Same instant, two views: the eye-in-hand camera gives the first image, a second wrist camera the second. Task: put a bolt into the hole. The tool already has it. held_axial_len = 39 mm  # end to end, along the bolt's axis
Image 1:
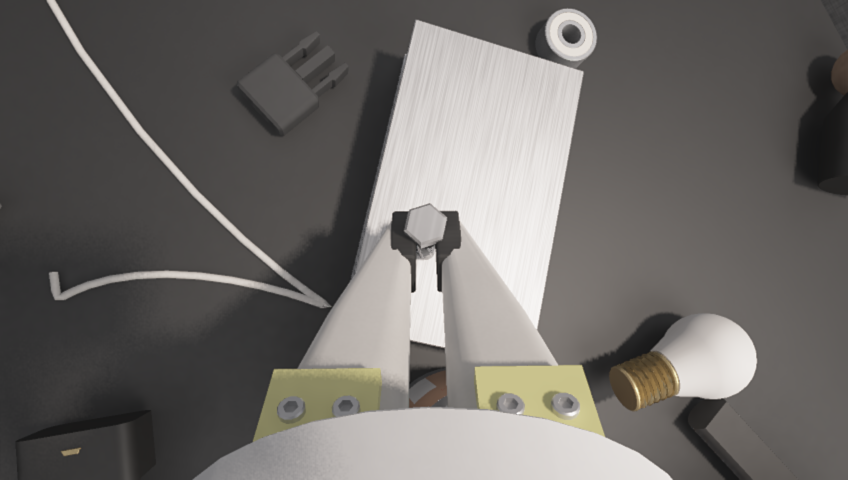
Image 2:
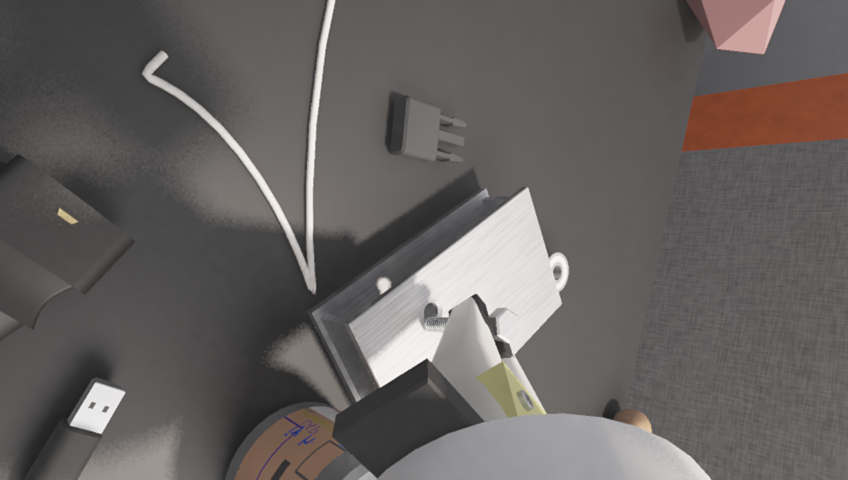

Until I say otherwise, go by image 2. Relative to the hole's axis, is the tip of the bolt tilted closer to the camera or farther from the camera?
Farther

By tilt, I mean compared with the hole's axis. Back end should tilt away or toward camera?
away

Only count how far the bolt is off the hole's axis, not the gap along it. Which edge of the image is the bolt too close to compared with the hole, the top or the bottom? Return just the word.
bottom

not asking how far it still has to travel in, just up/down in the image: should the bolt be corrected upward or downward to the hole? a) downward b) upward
b

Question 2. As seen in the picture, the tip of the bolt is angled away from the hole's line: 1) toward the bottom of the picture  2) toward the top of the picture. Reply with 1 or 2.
1

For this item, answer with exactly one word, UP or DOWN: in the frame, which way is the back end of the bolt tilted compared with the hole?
UP

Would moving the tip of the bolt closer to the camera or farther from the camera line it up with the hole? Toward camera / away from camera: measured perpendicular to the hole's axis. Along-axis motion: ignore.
Farther

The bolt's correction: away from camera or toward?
Away from the camera.
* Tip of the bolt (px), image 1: [425, 251]
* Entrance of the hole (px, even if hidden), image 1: [419, 236]
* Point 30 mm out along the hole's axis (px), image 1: [439, 221]
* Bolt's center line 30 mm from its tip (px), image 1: [425, 231]
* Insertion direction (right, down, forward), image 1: [-0.18, 0.12, 0.98]
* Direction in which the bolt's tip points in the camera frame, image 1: [0.01, 0.18, 0.98]
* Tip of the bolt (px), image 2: [430, 325]
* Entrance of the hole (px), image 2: [433, 312]
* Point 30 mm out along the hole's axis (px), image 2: [495, 325]
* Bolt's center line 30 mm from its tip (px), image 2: [487, 325]
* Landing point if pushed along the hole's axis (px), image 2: [428, 324]
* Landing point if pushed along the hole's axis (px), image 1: [425, 251]

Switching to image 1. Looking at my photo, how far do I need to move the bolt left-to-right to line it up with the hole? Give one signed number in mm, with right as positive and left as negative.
-2 mm

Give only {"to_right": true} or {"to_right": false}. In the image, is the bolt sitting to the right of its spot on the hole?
{"to_right": true}

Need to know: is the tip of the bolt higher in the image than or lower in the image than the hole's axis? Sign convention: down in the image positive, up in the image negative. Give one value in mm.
5

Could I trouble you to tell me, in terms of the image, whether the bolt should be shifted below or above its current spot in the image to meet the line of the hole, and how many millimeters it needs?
Above, 5 mm
